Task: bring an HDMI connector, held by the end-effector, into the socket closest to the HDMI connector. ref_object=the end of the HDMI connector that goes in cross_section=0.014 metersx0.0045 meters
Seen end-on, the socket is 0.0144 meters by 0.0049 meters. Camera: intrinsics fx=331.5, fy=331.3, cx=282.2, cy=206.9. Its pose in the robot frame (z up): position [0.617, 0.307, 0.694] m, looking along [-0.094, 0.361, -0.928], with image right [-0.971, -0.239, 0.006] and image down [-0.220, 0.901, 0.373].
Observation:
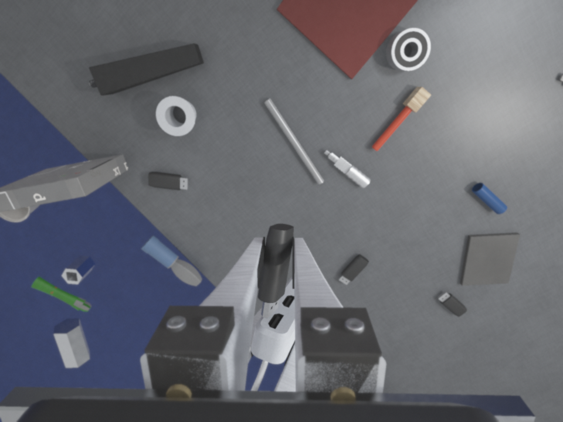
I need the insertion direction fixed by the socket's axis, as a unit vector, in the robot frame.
[-0.04, 0.99, 0.13]

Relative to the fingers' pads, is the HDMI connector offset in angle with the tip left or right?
Left

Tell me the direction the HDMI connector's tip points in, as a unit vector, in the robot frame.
[-0.08, 0.97, 0.23]

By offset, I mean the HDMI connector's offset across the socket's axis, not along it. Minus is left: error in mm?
-4.3 mm

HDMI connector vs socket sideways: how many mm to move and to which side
4.3 mm, right

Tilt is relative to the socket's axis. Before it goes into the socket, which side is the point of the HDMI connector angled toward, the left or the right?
It's angled toward the right.

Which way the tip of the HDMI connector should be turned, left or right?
It should be turned to the left.

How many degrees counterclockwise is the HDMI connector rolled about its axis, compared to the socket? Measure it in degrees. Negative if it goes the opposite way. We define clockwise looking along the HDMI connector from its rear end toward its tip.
-4.1

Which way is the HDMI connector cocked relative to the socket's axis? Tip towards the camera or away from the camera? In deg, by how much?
Towards, 5.5 degrees

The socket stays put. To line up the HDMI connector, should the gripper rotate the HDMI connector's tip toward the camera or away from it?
Rotate the tip 5.5° away from the camera.
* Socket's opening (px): (275,320)
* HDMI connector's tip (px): (268,312)
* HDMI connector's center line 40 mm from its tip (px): (280,238)
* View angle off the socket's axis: 57.2 degrees
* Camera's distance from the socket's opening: 18.2 cm
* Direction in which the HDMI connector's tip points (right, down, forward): [-0.15, 0.98, 0.15]
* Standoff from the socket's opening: 3.4 mm
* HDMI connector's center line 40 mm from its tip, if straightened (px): (284,241)
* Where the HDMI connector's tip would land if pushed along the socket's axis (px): (267,317)
